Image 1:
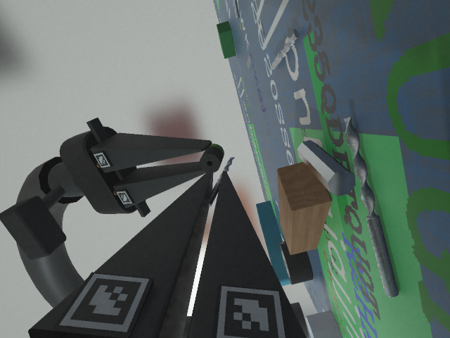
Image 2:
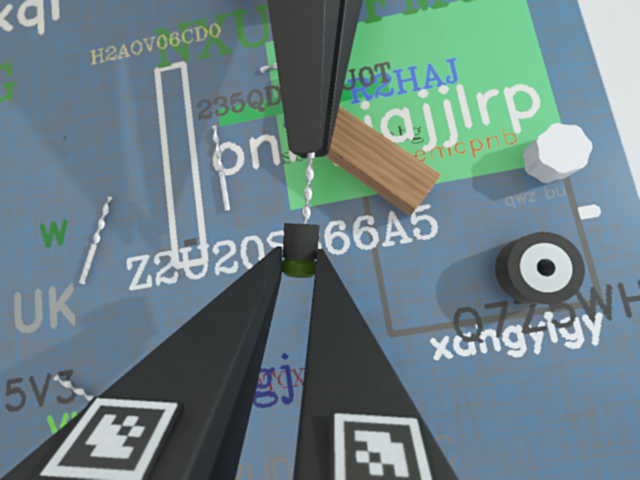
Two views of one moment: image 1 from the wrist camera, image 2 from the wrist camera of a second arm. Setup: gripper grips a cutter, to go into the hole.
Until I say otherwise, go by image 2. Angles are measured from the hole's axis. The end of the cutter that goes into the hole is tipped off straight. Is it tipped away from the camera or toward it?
away

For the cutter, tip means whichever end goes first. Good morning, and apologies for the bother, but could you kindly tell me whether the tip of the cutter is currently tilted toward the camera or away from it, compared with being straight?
Away

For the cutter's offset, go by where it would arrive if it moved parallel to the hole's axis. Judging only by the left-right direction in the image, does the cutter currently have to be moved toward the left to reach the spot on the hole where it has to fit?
Yes

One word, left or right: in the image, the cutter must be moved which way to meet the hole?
left

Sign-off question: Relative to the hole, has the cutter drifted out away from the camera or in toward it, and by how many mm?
Out away from the camera, 18 mm

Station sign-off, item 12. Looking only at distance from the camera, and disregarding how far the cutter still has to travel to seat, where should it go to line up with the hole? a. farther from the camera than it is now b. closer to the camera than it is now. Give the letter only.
b
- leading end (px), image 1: [232, 158]
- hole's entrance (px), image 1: [209, 163]
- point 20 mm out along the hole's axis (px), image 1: [204, 175]
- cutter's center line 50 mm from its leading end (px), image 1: [212, 196]
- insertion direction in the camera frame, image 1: [0.14, -0.43, 0.89]
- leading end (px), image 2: [305, 222]
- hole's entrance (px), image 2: [301, 224]
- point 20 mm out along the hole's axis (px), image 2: [304, 180]
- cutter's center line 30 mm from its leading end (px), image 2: [310, 162]
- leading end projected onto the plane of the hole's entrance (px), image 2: [305, 223]
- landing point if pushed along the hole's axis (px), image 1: [232, 157]

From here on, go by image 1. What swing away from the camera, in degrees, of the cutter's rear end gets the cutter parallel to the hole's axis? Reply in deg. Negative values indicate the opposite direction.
-6.8

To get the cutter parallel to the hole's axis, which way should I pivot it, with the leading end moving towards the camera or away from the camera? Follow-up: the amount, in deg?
away, 6.8°

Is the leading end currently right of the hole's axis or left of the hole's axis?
right

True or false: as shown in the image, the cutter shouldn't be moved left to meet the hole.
False
